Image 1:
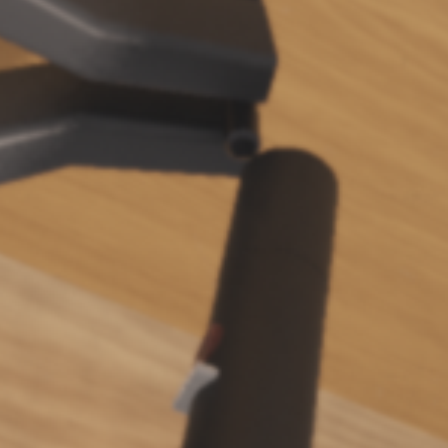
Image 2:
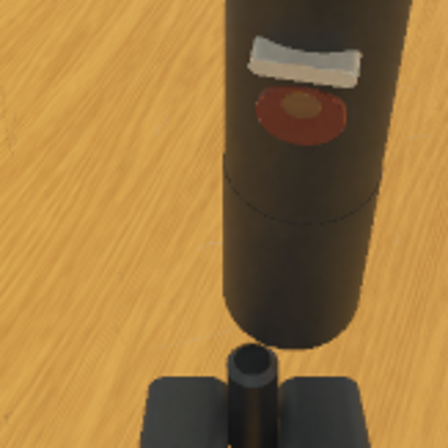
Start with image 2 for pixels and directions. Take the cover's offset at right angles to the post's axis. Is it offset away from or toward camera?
Away
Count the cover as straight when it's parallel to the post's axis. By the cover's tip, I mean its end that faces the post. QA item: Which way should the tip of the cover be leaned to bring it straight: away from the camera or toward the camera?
The tip should be leaned 9° toward the camera.
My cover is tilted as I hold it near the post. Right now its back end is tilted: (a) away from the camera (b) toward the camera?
b
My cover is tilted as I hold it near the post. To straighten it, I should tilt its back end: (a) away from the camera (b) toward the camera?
a
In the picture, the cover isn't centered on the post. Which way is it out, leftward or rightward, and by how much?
Rightward, 4.3 mm
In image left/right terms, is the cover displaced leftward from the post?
No
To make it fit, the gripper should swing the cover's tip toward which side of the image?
Right
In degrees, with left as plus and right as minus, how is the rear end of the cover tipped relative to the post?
-2°
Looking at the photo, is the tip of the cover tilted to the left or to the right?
To the left.
